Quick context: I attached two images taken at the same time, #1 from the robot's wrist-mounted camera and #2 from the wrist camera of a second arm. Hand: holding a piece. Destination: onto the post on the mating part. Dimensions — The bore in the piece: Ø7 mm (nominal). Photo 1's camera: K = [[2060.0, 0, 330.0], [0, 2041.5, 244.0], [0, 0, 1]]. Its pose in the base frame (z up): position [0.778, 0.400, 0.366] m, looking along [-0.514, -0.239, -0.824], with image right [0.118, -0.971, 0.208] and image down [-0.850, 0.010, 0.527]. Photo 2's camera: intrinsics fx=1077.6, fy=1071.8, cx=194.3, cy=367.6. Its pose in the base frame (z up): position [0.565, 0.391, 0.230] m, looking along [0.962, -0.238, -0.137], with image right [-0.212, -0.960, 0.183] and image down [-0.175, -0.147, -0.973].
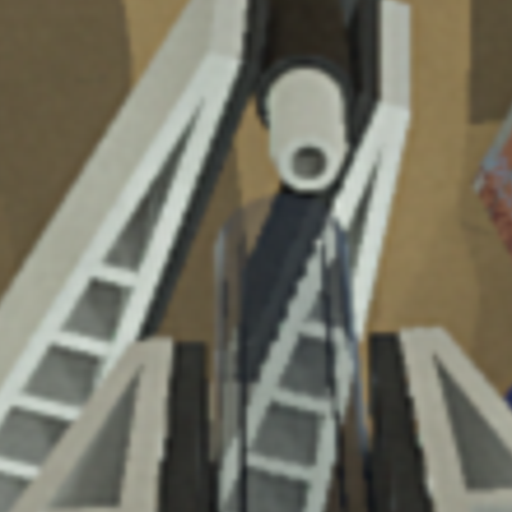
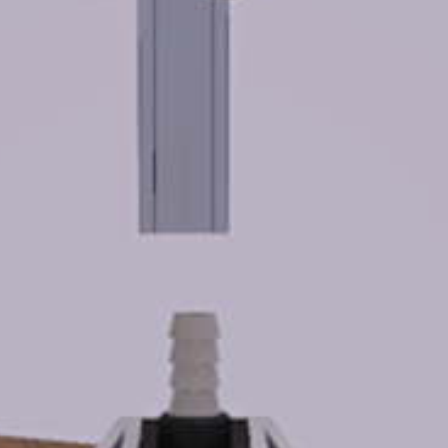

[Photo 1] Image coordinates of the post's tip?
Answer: (308, 163)
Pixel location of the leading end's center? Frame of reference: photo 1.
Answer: (282, 249)
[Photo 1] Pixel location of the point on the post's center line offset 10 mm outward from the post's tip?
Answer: (312, 217)
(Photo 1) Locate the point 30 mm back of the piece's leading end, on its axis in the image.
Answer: (291, 457)
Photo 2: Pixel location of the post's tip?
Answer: (194, 313)
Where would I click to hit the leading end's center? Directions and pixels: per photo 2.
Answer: (183, 233)
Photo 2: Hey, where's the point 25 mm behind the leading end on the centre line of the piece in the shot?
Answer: (183, 17)
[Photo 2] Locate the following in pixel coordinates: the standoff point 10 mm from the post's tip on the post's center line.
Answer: (194, 231)
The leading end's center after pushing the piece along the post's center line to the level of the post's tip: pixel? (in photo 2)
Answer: (183, 315)
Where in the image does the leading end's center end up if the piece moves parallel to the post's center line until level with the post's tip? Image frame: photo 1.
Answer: (280, 195)
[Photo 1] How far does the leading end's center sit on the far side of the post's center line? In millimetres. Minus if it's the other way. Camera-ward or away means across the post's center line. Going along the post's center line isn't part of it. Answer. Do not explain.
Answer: +3.0
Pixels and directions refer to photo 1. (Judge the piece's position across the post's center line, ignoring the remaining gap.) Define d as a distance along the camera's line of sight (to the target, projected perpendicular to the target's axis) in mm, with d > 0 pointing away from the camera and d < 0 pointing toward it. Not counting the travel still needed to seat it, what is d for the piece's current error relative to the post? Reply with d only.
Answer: 3.0
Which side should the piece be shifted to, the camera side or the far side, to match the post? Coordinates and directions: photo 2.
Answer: The far side, 3.7 mm.
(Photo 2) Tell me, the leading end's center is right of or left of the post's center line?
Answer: Left
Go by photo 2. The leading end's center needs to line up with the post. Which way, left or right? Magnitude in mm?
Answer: Right, 1.3 mm
